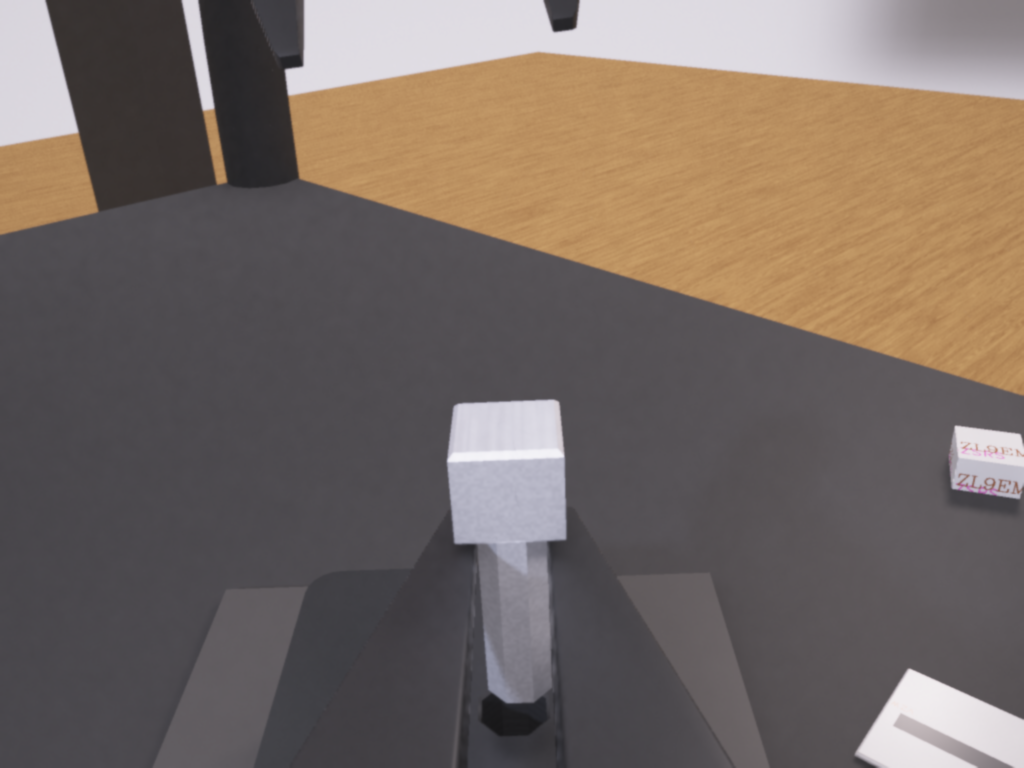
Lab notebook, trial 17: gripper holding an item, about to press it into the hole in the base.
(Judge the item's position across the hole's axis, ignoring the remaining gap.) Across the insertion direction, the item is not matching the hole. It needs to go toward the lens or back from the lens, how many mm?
Back from the lens, 0.7 mm.
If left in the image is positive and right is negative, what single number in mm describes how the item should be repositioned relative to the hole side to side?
+1.6 mm
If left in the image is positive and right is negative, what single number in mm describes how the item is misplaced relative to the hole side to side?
-1.6 mm
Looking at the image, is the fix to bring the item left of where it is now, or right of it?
The fix is to bring it left.
